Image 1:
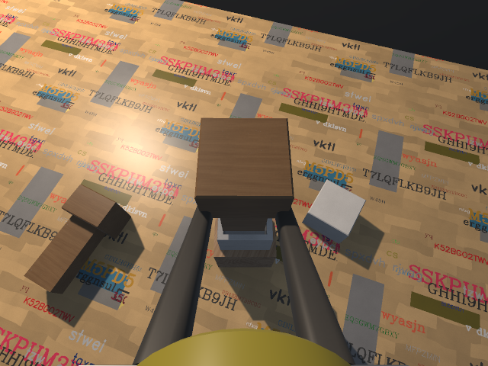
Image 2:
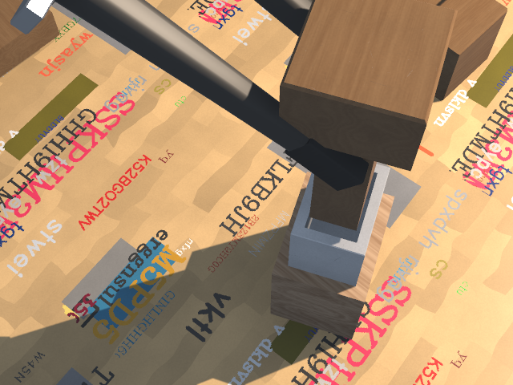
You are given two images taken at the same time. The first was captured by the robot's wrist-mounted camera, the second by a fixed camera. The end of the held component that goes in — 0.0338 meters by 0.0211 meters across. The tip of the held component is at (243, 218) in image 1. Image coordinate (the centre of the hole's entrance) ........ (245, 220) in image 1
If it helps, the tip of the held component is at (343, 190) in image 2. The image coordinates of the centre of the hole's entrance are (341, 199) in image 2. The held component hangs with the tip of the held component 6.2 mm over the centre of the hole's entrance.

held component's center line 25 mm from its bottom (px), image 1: (243, 208)
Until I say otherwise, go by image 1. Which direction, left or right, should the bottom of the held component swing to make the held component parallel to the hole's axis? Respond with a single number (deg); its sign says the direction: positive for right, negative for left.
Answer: 0.3
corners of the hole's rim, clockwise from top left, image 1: (223, 207), (266, 207), (267, 234), (223, 234)
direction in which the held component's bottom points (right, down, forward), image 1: [0.00, 0.43, 0.90]
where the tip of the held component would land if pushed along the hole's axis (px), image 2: (341, 197)
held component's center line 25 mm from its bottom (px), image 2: (348, 162)
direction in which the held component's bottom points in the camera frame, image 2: [0.01, 0.46, 0.89]
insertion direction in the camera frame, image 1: [0.00, 0.43, 0.90]
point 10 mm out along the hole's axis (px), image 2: (343, 189)
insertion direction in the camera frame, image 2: [0.00, 0.46, 0.89]
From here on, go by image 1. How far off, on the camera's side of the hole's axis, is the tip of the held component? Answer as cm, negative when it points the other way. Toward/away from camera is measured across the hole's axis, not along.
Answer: 0.03
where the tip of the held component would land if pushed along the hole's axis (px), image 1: (243, 220)
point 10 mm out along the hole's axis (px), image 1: (245, 216)
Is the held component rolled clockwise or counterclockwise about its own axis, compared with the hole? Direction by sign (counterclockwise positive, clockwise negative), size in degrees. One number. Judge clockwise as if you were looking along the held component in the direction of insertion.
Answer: 0.0
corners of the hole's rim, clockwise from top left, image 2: (327, 158), (377, 173), (356, 242), (304, 227)
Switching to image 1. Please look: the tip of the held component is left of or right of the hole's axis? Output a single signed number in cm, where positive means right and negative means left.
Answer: -0.12
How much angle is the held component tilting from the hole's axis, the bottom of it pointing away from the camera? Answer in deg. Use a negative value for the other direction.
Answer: 0.1
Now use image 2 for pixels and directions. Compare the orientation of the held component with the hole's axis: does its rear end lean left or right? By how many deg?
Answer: 0.2° left
